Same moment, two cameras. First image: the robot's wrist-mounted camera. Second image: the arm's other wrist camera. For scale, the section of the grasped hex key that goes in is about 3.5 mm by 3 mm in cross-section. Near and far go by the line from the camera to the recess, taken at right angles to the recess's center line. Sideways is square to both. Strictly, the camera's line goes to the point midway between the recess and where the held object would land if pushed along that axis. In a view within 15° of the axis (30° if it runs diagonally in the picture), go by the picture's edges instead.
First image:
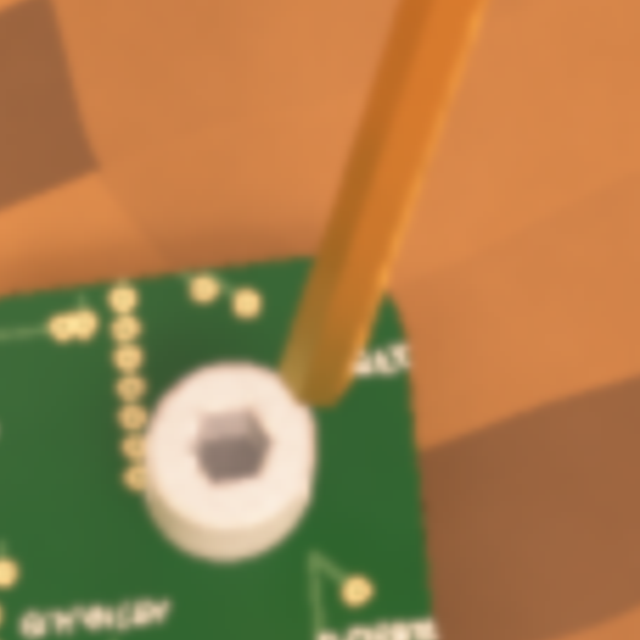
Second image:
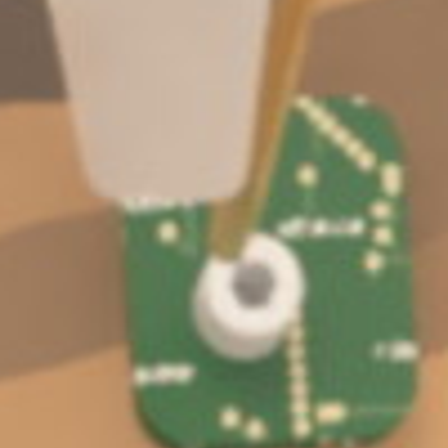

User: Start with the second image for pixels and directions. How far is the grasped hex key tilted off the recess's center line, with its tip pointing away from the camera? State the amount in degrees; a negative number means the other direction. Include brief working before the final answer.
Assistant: If it were straight, the grasped hex key would be seen about 24° from end-on
It's seen about 13° from end-on
Its back end leans 24 - 13 = 11° toward the camera, so its tip points away from the camera
Answer: 11
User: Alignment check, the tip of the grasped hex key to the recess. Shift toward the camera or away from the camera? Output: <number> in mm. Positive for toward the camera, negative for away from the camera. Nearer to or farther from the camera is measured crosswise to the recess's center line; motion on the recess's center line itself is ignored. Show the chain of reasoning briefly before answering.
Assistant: The second image: tip at [228, 244], recess at [254, 284]
The first image: tip at [313, 379], recess at [230, 443]
Let g be the gap along the axis, d the offset away from the second image's camera, and s the offset to the right in the second image
s ≈ -3.2 mm
In the second image it looks 1.6 mm out along the axis: 0.4 g + 0.92 d + 0.02 s = 1.6
In the first image it looks 3.1 mm out along the axis: 0.34 g - 0.89 d + 0.31 s = 3.1
Solving: g = 7.8 mm, d = -1.6 mm
Answer: -1.6
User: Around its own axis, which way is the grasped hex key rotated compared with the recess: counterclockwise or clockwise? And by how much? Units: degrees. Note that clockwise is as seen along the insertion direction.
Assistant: Clockwise, 5°
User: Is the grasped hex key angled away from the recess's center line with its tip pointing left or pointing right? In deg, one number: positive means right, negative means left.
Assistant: 2
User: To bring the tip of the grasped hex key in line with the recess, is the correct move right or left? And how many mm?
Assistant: Right, 3.2 mm
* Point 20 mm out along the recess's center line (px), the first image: [246, 285]
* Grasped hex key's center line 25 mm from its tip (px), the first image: [424, 58]
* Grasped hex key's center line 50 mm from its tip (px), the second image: [277, 33]
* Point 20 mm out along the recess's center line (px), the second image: [306, 177]
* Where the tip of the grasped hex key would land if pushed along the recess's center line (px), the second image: [211, 283]
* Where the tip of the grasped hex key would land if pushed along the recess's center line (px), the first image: [304, 437]
